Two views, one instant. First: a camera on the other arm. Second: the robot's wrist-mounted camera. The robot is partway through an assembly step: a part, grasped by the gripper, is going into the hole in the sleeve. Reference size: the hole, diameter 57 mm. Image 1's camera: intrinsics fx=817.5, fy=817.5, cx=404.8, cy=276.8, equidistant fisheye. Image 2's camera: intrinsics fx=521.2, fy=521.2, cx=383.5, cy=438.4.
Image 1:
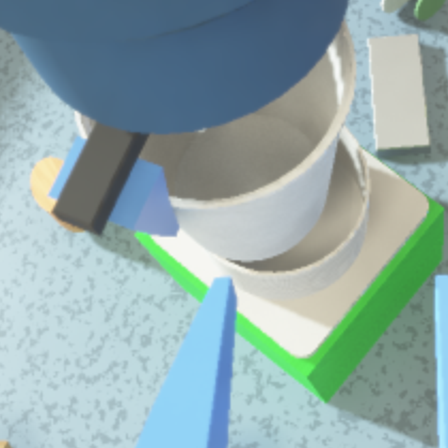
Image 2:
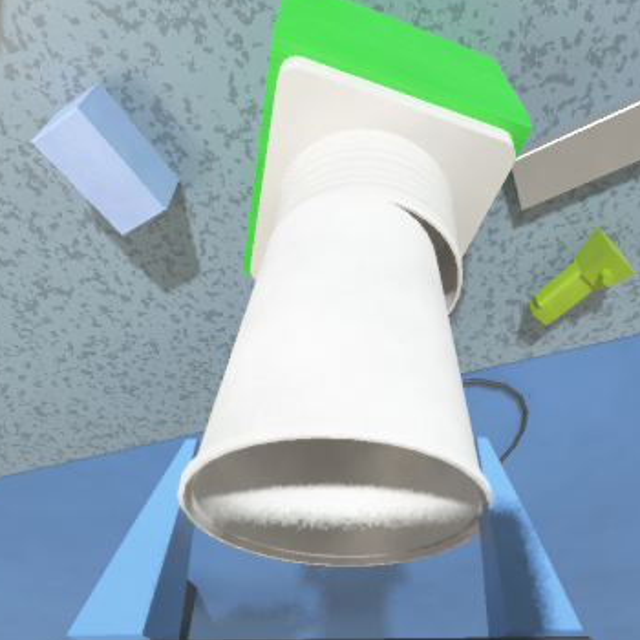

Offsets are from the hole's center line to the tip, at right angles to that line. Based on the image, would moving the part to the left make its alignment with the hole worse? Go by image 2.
Yes

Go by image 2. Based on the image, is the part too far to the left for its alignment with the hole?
Yes

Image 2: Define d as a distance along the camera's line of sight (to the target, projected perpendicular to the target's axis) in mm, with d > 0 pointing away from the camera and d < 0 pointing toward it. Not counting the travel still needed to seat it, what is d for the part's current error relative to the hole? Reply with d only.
-7
